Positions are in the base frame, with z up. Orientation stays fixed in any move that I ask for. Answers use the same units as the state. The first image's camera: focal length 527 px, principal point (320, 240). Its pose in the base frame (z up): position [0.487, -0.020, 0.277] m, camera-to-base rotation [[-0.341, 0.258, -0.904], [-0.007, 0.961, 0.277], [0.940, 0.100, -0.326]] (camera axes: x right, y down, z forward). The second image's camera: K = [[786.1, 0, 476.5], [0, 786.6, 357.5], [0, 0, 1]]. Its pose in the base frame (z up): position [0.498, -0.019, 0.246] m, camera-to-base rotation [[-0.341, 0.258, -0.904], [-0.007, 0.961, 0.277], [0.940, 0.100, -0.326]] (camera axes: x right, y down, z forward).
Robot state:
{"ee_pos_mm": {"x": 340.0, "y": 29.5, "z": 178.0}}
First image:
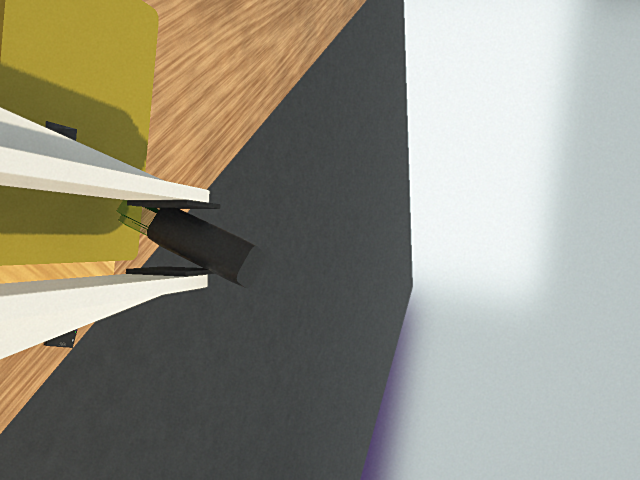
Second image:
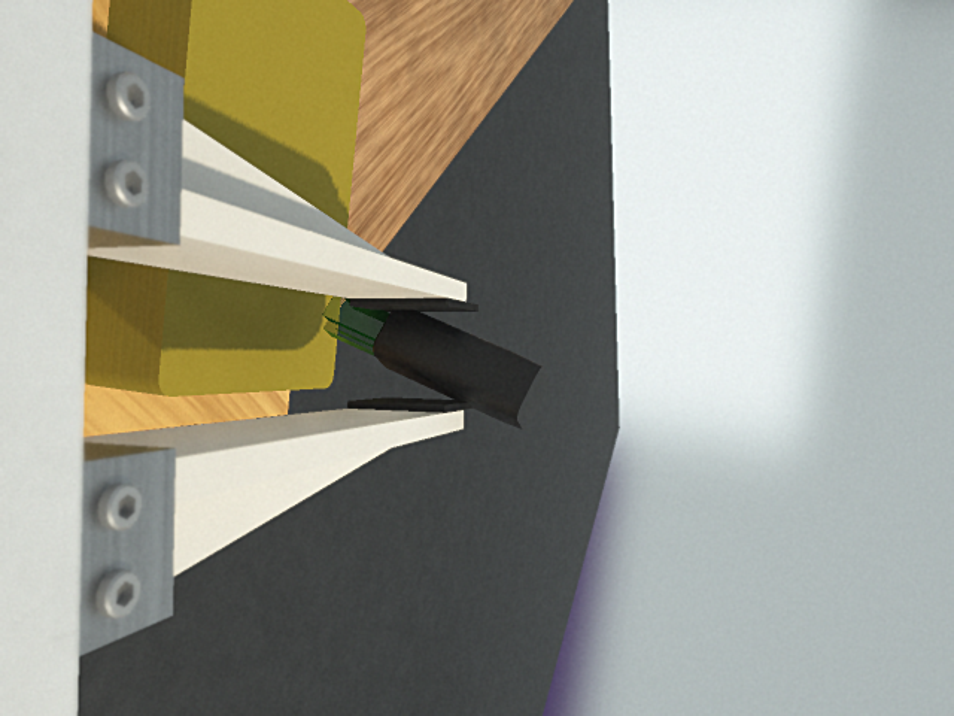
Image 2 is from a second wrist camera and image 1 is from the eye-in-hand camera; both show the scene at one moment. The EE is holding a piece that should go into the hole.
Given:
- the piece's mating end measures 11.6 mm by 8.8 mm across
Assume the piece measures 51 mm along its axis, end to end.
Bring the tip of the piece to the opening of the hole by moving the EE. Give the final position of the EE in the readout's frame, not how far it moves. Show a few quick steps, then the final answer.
Now at {"x": 340.0, "y": 29.5, "z": 178.0}
Move by {"x": 15.2, "y": -25.3, "z": -11.1}
x: 340.0 + 15.2 = 355.2
y: 29.5 - 25.3 = 4.2
z: 178.0 - 11.1 = 166.9
Answer: {"x": 355.2, "y": 4.2, "z": 166.9}

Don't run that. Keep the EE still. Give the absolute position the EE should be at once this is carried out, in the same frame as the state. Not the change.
{"x": 340.0, "y": 29.5, "z": 178.0}
